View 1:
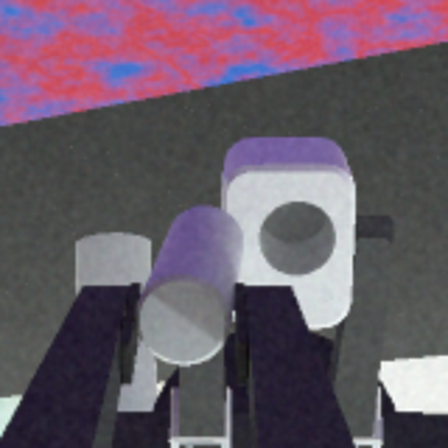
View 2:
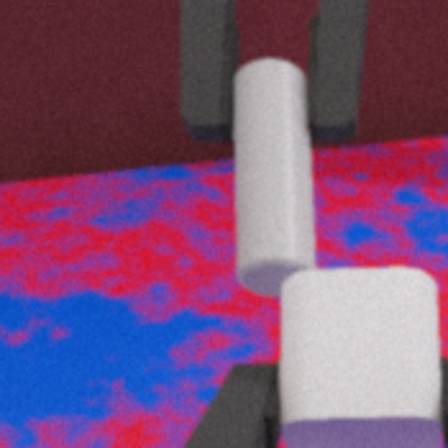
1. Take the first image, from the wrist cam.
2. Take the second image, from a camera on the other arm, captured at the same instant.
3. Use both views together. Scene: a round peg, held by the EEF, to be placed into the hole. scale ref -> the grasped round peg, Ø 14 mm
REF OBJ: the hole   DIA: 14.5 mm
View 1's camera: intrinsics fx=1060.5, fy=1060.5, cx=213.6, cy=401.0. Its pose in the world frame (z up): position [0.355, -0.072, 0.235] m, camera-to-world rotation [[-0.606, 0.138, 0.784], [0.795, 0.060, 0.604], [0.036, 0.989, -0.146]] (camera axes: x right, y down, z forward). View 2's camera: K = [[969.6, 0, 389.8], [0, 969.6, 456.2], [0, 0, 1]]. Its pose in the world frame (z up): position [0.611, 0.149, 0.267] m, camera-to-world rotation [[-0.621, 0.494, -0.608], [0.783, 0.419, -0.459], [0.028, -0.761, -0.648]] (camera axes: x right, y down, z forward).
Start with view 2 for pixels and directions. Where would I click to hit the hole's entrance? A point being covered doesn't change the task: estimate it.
[371, 313]
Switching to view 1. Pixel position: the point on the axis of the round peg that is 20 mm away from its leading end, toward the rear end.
[196, 275]
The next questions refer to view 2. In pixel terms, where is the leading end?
[277, 280]
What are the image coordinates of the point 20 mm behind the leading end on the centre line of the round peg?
[273, 183]
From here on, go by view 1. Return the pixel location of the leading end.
[205, 242]
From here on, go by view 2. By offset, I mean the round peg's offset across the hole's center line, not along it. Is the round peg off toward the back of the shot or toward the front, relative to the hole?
Toward the back
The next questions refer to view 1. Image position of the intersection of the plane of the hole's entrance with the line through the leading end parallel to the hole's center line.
[207, 230]
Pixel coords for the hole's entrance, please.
[297, 239]
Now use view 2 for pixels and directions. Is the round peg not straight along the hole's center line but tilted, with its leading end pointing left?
no
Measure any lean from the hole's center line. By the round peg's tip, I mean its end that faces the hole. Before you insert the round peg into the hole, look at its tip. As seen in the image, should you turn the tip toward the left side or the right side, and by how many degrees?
The left side, 2 degrees
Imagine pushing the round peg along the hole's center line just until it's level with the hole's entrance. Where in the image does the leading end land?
[276, 320]
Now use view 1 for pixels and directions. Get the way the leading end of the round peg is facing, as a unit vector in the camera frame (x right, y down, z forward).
[0.07, -0.41, 0.91]
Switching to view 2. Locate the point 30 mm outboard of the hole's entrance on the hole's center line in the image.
[368, 163]
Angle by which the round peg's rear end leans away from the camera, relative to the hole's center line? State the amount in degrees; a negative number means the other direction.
2
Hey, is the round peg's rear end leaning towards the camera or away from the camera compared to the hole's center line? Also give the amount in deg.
2° away
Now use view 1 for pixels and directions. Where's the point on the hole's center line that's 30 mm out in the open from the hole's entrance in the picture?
[303, 293]
